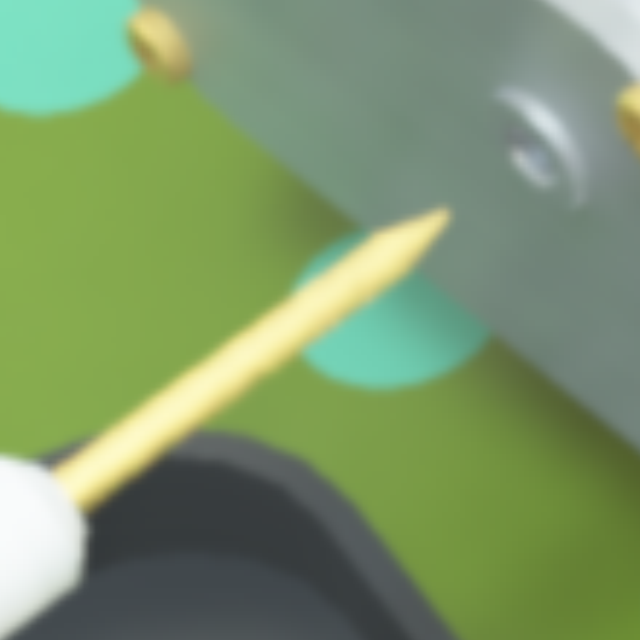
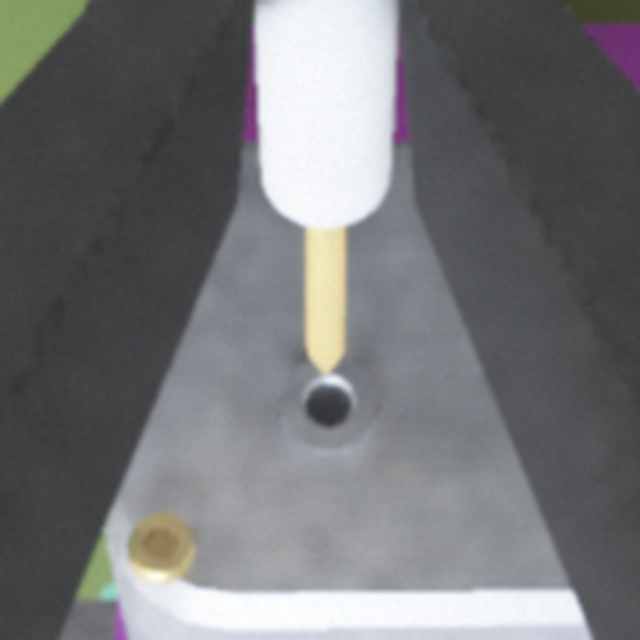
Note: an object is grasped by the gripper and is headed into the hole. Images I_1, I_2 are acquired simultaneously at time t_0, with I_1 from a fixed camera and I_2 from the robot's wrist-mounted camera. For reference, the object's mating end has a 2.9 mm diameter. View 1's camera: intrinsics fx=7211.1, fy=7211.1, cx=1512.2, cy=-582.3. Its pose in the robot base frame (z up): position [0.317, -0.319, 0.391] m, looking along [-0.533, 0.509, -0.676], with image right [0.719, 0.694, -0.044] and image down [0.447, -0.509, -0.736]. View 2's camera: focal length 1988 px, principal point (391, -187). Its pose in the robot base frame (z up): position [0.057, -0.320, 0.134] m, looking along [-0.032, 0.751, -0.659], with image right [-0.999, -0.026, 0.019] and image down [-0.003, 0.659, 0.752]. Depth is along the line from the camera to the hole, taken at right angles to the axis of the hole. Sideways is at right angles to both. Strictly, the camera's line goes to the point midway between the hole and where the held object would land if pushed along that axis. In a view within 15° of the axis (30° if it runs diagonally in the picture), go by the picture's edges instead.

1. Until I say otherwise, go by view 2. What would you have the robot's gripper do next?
It's lined up and straight, so slide it straight in.
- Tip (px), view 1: (447, 214)
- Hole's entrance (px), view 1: (529, 154)
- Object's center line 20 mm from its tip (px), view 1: (189, 403)
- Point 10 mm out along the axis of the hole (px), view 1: (404, 246)
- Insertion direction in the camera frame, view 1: [0.69, -0.51, 0.51]
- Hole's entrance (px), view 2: (328, 402)
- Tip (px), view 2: (325, 372)
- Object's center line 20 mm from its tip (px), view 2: (326, 253)
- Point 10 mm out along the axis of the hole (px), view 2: (329, 349)
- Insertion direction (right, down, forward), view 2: [-0.03, 0.66, 0.75]
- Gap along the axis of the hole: 0.7 cm
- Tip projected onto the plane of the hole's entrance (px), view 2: (325, 407)
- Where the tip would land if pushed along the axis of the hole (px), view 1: (531, 152)
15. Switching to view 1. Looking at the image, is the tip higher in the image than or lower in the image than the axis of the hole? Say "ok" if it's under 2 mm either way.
ok
